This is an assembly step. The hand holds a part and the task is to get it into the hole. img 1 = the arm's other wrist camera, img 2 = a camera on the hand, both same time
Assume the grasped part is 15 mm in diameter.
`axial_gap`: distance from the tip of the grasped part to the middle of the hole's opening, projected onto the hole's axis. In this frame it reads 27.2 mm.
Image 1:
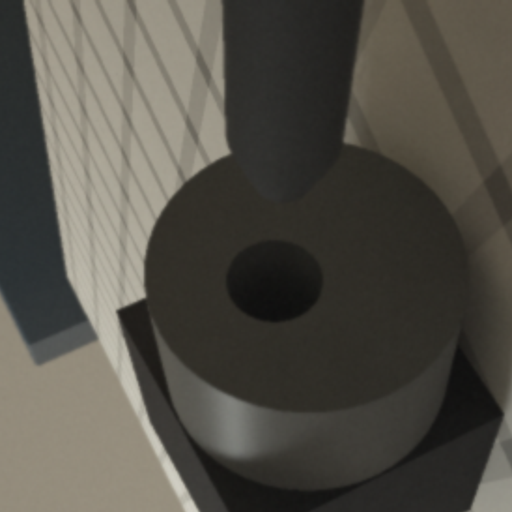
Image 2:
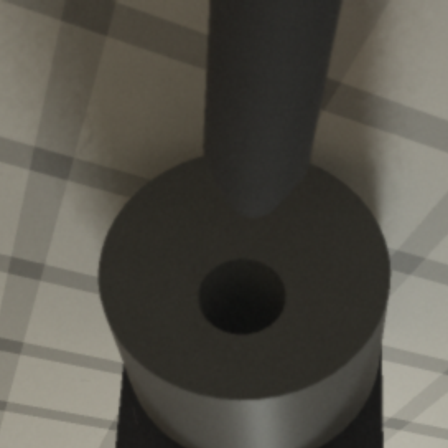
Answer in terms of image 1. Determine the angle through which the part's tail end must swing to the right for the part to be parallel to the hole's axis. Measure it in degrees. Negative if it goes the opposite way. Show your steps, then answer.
Tip at (282,175)
20 mm back along its center line: (288,73)
If it were straight, that would be at (277,55)
The difference has a component of 9.9 px to the right
At about 8.62 px/mm, that's 9.9 / 8.62 = 1.1 mm
Its tail end leans asin(1.1 / 20) = 3° that way, so its tip points to the left
Answer: -3
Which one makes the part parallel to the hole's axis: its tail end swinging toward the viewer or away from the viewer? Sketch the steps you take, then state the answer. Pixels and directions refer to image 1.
Tip at (282,175)
20 mm back along its center line: (288,73)
If it were straight, that would be at (277,55)
The difference has a component of 16.5 px toward the viewer
At about 6.68 px/mm, that's 16.5 / 6.68 = 2.5 mm
Its tail end leans asin(2.5 / 20) = 7° that way, so its tip points away from the viewer
Answer: away
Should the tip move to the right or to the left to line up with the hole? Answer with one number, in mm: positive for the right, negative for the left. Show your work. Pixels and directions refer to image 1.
Tip at (282,175), hole at (274,280)
Gap along the axis ≈ 27.2 mm
Pushed straight in, it lands at (286,294)
Its miss has a component of 11.3 px to the right
Scale that way ≈ 6.3 px/mm
Offset = 11.3 / 6.3 = 1.8 mm
Answer: -1.8
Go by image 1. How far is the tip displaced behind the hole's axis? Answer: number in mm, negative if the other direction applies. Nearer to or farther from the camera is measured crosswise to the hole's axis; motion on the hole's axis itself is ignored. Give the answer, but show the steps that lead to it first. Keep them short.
Image 1: tip at (282,175), hole at (274,280)
Image 2: tip at (251,193), hole at (242,296)
Let g be the gap along the axis, d the offset away from image 1's camera, and s the offset to the right in image 1
s ≈ 1.8 mm
In image 1 it looks 13.6 mm out along the axis: 0.58 g + 0.81 d - 0.01 s = 13.6
In image 2 it looks 3.2 mm across the axis (right is positive): -0.83 d + 0.56 s = 3.2
Solving: g = 27.2 mm, d = -2.6 mm
Answer: -2.6
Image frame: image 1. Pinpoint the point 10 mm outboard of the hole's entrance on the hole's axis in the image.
(272,240)
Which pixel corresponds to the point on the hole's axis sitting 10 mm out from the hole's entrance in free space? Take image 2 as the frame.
(238,263)
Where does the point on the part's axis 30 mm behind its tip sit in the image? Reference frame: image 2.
(271,31)
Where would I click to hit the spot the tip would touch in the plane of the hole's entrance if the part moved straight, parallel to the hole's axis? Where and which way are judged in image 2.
(260,294)
